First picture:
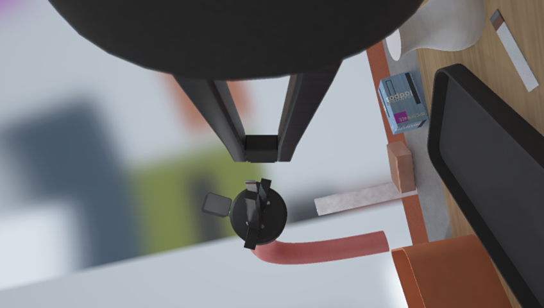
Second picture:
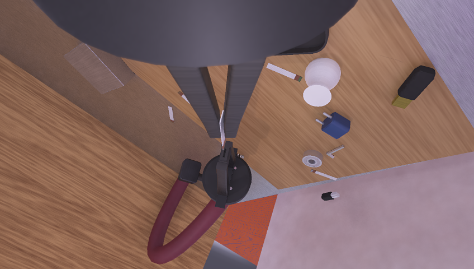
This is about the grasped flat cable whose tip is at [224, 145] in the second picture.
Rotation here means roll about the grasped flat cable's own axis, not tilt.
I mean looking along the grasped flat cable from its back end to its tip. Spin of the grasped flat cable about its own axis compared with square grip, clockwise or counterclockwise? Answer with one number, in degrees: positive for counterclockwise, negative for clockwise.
-13.0
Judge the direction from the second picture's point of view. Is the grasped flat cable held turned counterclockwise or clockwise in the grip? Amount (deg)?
Clockwise, 13.0°
